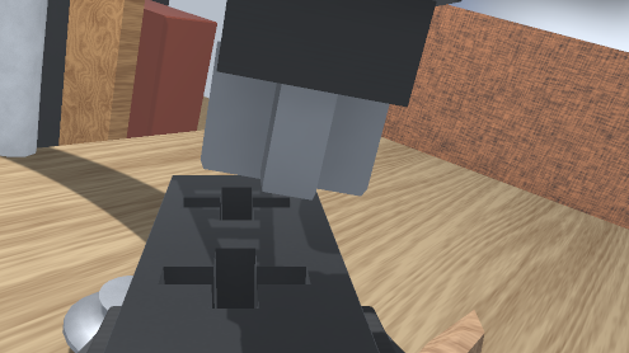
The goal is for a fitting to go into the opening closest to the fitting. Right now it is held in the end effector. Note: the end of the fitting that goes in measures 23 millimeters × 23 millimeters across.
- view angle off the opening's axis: 66°
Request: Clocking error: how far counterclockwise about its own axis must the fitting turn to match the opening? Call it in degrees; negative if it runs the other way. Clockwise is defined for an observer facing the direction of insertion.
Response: 0
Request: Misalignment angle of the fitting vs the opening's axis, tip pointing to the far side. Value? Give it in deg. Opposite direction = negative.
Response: -4
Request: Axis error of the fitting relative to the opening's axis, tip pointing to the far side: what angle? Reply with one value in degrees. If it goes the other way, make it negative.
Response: -4
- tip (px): [281, 178]
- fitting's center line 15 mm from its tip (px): [304, 64]
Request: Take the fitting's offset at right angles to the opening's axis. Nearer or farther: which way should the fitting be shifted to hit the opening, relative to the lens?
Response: Farther
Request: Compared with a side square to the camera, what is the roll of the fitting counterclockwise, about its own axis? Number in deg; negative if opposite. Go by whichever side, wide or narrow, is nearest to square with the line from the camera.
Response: +6
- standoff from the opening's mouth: 0.0162 m
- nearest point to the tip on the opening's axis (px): [234, 172]
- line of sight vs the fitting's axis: 80°
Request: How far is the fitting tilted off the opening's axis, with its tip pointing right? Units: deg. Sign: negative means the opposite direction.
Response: -10
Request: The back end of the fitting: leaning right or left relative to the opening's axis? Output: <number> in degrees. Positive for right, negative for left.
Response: +10
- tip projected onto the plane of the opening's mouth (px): [278, 282]
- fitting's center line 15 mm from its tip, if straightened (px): [285, 62]
